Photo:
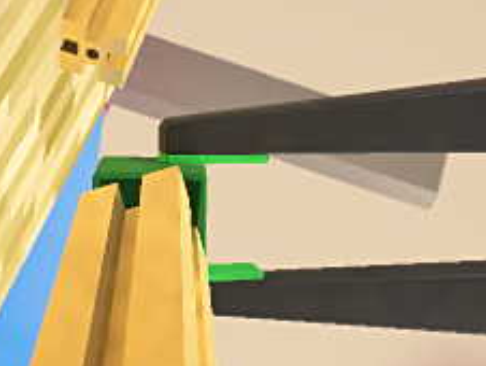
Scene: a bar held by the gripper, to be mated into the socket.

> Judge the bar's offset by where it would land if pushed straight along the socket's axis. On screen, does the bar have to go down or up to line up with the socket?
Down

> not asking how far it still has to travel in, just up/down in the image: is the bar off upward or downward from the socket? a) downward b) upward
b

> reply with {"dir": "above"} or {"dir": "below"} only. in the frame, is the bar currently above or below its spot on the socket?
{"dir": "above"}

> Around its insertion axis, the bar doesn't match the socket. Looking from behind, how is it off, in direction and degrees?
Counter-clockwise by 17.2°

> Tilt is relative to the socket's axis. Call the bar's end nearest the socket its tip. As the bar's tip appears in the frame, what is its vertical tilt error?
Tip tilted up

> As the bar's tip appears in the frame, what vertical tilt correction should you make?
Tip tilted down
